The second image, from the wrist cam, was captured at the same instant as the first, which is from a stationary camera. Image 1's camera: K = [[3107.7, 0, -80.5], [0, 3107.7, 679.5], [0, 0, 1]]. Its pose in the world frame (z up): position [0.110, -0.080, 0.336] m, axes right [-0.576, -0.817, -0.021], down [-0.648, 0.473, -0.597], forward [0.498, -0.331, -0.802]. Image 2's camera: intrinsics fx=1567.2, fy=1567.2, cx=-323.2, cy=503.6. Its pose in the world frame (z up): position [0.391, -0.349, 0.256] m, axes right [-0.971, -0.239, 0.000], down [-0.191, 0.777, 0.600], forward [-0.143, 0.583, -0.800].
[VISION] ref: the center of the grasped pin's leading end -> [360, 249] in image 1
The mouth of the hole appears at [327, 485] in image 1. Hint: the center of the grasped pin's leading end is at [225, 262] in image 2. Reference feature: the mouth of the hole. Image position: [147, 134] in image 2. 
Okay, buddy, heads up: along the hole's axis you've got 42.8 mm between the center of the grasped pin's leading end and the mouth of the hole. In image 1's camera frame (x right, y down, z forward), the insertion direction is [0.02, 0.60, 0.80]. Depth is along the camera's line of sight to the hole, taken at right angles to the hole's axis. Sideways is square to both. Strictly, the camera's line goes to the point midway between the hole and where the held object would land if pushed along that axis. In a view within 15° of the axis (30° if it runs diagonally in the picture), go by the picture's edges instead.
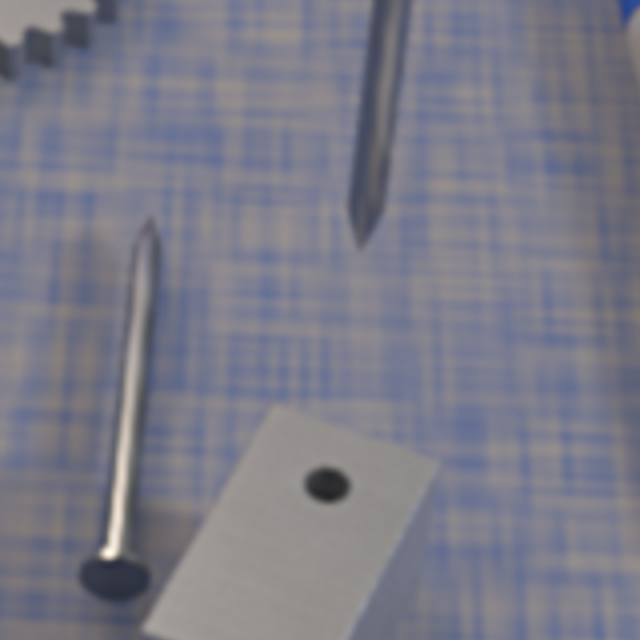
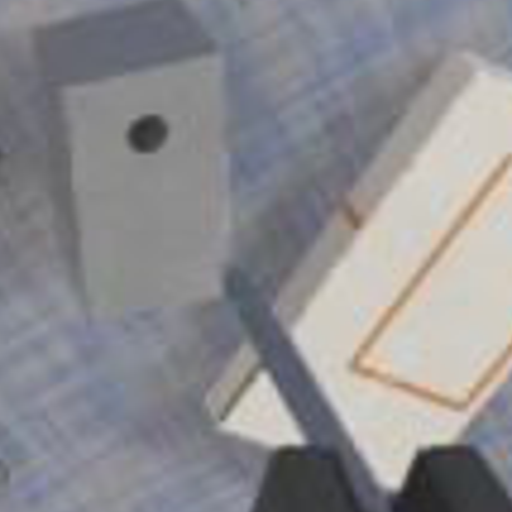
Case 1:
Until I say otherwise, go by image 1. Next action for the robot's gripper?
It's lined up and straight, so slide it straight in.
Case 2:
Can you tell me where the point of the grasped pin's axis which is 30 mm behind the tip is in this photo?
[385, 57]
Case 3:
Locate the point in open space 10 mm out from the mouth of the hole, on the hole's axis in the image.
[333, 434]
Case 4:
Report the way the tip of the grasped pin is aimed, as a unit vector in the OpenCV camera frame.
[0.02, 0.60, 0.80]
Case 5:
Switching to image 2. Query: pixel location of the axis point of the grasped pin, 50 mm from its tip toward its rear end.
[354, 484]
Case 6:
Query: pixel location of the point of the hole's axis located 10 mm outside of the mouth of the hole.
[163, 161]
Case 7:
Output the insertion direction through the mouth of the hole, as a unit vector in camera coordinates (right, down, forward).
[0.00, -0.60, 0.80]
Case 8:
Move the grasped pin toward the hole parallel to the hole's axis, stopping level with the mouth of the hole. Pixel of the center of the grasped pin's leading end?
[148, 131]
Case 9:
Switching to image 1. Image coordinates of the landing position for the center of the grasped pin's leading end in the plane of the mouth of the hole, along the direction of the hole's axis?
[329, 482]
